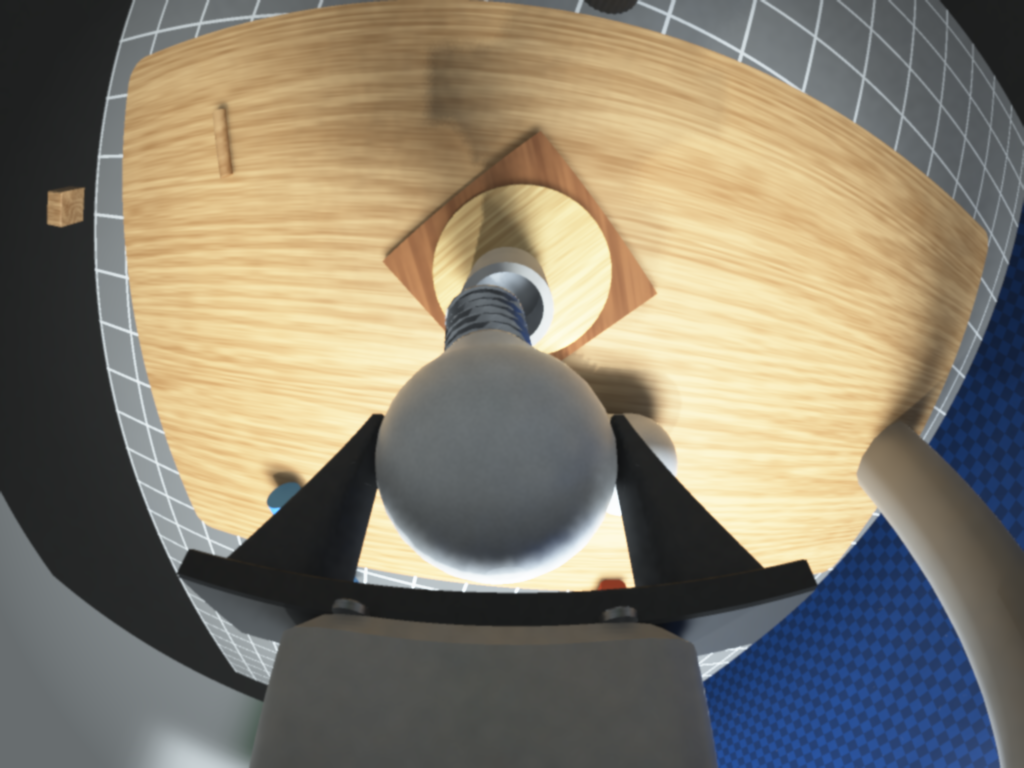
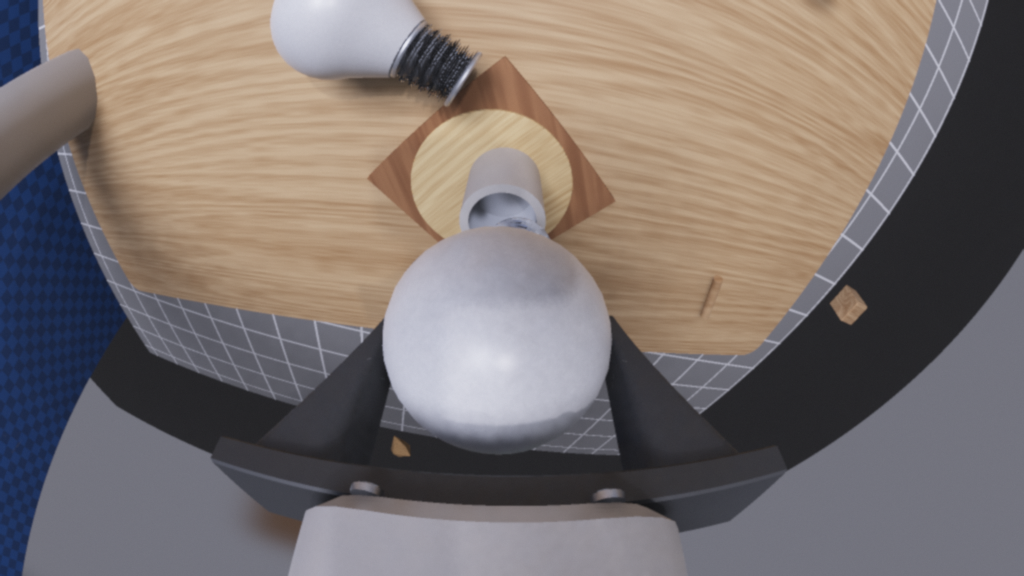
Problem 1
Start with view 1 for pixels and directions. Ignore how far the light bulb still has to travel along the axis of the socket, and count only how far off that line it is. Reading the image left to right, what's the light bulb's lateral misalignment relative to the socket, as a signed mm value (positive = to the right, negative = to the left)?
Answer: -6.5 mm
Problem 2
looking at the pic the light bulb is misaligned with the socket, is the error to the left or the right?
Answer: to the left
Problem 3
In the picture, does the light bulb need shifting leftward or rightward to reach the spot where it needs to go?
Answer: It needs shifting rightward.
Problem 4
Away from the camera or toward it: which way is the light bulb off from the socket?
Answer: toward
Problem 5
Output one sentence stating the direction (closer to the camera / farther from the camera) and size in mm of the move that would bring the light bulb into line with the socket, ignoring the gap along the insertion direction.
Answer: Move it 1.0 mm farther from the camera.
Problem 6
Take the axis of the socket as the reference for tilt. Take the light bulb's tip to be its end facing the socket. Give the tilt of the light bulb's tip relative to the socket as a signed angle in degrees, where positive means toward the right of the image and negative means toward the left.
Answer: -8°
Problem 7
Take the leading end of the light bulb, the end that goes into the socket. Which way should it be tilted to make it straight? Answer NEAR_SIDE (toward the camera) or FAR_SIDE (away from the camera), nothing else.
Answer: FAR_SIDE
